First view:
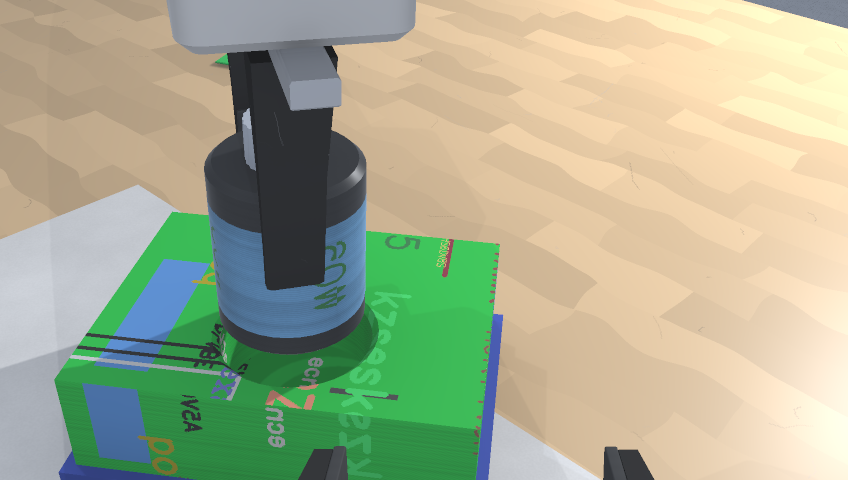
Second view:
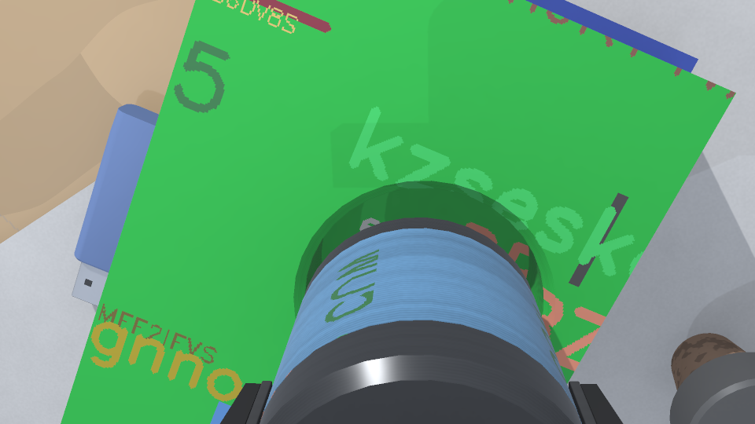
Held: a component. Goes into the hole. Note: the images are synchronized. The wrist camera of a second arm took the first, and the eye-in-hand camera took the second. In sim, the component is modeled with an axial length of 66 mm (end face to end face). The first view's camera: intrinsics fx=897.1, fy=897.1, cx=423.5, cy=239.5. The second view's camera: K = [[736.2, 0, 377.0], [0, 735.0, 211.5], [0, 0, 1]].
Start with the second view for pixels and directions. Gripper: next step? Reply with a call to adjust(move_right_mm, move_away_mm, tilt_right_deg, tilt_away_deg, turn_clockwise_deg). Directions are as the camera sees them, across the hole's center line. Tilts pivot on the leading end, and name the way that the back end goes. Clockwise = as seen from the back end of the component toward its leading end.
adjust(0.8, -0.5, -1, 1, 0)

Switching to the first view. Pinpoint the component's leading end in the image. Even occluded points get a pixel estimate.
x=292, y=310

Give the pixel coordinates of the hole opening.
x=296, y=330

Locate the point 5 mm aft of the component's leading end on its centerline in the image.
x=292, y=298

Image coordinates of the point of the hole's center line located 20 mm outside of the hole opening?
x=293, y=278

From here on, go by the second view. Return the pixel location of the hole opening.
x=422, y=306

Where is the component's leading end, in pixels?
x=418, y=325

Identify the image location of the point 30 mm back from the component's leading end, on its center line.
x=419, y=415

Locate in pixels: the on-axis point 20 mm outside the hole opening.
x=421, y=356

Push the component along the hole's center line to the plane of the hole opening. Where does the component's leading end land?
x=418, y=308

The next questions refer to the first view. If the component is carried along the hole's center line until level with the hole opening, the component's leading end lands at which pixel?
x=294, y=329

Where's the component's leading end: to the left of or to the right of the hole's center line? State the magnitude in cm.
Left, 0.06 cm

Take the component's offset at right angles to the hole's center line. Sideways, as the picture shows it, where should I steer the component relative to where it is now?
Further right
